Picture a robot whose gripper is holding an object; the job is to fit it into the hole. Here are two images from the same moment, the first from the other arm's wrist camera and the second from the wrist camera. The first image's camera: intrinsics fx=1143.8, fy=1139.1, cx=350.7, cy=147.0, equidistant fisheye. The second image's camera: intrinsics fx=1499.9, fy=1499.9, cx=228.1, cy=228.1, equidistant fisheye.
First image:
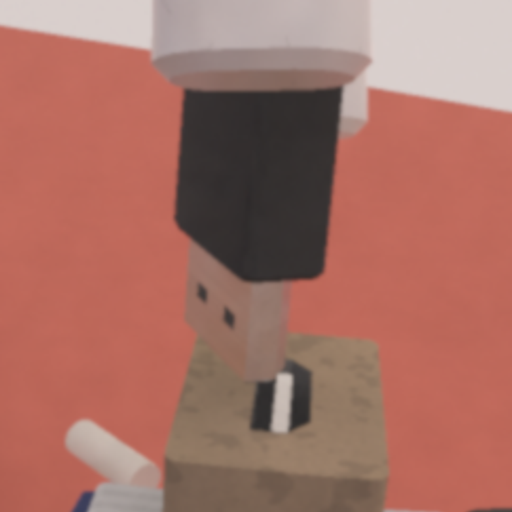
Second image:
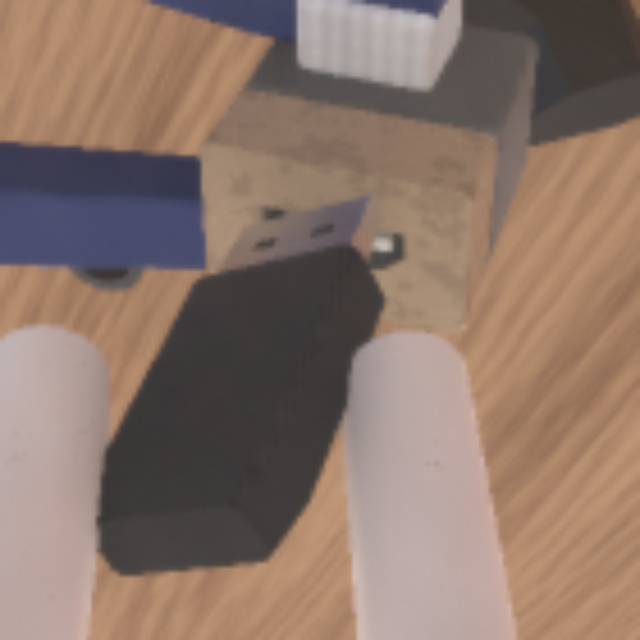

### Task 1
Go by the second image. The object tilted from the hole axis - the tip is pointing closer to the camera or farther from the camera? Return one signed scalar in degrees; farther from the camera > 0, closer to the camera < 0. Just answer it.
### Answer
1
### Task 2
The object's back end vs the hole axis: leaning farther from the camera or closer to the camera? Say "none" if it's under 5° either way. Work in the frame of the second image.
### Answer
none
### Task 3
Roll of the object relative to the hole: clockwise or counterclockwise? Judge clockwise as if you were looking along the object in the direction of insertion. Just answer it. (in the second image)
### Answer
Counterclockwise
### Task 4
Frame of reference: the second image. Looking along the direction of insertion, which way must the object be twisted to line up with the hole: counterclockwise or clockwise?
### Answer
clockwise
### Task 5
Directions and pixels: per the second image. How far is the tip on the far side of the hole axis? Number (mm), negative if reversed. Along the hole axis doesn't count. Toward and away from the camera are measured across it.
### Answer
-4
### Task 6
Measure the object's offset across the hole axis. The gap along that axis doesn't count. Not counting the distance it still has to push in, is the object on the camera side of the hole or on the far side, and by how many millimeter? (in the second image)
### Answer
On the camera side, 4 mm.
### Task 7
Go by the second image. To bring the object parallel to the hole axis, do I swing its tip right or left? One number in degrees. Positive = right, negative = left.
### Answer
3
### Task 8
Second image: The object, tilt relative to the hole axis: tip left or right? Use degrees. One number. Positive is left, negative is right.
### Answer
3
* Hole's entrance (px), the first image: x=283, y=393
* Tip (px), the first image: x=236, y=350
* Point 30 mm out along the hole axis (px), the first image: x=315, y=55
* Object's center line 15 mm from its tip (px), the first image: x=250, y=181
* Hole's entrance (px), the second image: x=332, y=240
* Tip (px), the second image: x=317, y=228
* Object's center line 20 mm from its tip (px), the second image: x=252, y=371
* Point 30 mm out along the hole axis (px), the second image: x=218, y=455
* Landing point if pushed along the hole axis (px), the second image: x=330, y=204
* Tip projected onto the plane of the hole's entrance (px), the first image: x=233, y=390
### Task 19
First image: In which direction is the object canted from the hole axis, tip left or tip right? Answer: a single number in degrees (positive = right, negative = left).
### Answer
0
